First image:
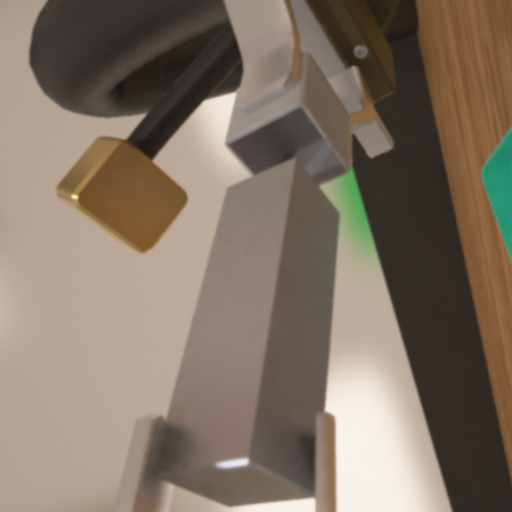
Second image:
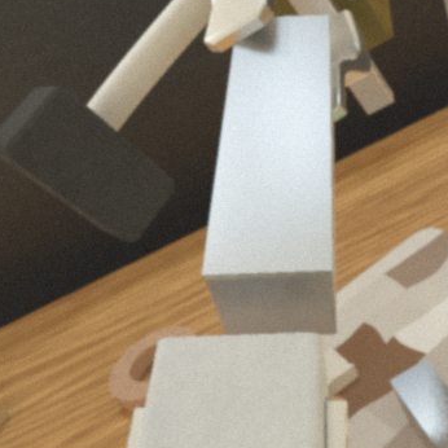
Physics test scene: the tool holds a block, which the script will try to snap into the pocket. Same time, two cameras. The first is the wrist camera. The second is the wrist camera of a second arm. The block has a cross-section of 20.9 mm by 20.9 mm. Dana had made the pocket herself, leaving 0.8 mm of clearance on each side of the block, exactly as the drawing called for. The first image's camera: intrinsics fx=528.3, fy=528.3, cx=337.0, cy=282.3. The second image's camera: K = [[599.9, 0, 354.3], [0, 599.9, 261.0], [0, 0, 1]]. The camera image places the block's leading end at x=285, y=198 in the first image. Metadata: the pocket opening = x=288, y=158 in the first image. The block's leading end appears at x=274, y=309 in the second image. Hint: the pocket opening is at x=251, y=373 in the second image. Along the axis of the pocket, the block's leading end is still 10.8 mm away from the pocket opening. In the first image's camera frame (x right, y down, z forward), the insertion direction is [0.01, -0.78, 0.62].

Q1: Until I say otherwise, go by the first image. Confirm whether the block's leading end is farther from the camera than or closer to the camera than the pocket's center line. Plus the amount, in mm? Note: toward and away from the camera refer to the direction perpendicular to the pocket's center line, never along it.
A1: Farther, 4.6 mm
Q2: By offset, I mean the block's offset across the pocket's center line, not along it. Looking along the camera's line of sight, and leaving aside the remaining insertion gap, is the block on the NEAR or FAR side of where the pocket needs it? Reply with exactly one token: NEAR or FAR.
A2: FAR
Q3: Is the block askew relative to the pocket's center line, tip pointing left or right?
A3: Right
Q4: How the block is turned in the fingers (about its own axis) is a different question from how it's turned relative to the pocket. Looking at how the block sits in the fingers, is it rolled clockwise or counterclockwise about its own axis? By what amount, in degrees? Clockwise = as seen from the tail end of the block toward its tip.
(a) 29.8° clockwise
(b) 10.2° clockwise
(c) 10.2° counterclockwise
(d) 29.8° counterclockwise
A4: d
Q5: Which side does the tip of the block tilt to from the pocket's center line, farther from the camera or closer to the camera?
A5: Closer
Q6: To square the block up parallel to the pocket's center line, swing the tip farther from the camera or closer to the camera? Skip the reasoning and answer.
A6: Farther
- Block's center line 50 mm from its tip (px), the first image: x=256, y=373
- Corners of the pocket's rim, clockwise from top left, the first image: x=227, y=144, x=301, y=106, x=346, y=170, x=278, y=201
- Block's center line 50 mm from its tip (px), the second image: x=285, y=115
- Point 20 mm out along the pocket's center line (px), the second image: x=259, y=277
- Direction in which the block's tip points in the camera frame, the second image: [0.03, 0.81, -0.58]
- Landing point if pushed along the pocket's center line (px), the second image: x=271, y=364
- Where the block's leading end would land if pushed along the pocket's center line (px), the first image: x=287, y=171
